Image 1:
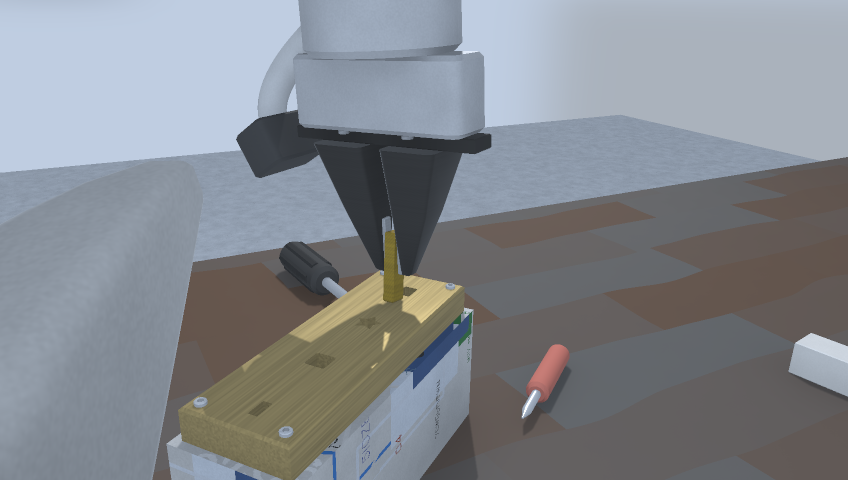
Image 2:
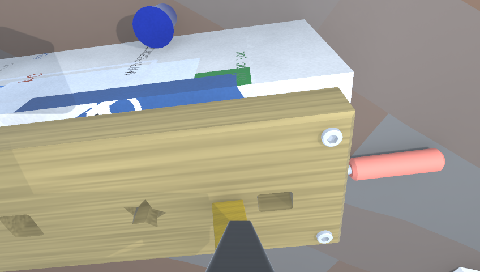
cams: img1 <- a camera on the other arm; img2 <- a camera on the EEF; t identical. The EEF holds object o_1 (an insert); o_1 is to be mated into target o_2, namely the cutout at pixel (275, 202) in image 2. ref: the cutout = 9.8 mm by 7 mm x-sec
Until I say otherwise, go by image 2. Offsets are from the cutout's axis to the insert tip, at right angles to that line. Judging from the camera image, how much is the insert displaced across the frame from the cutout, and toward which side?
13 mm toward the left

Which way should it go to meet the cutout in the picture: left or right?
Right

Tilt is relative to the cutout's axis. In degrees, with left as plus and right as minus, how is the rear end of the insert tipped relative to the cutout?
-8°

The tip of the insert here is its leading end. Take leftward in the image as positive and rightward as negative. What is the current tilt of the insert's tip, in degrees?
8°

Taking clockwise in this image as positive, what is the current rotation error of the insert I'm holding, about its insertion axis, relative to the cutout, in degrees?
+7°

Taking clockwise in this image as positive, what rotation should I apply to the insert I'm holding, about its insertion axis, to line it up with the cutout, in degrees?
-7°

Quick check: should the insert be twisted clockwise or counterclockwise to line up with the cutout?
counterclockwise
